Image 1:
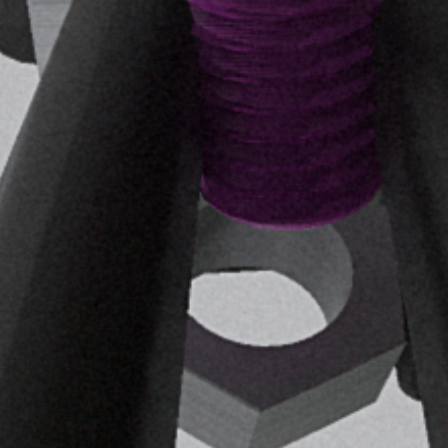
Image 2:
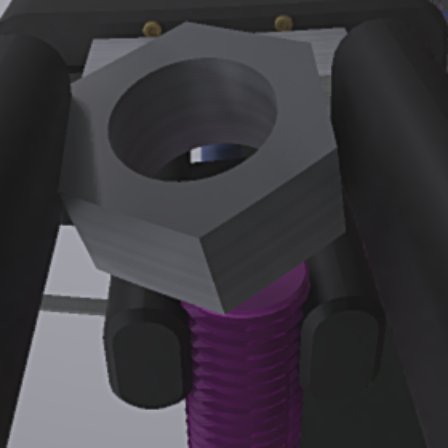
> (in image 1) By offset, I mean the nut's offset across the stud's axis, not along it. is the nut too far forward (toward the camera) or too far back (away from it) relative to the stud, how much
too far back, 2.8 mm

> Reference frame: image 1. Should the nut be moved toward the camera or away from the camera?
toward the camera

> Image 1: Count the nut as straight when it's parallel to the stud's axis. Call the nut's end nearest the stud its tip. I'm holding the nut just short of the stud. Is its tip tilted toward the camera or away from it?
Toward the camera.

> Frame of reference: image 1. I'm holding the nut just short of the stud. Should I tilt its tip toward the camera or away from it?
Away from the camera.

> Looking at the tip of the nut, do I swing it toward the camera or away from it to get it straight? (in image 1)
Away

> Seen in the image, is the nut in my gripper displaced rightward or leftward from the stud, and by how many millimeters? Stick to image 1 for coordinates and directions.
Leftward, 3.7 mm

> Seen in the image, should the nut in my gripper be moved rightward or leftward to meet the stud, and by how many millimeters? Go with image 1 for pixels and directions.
Rightward, 3.7 mm

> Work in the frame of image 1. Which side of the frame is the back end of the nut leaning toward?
Left
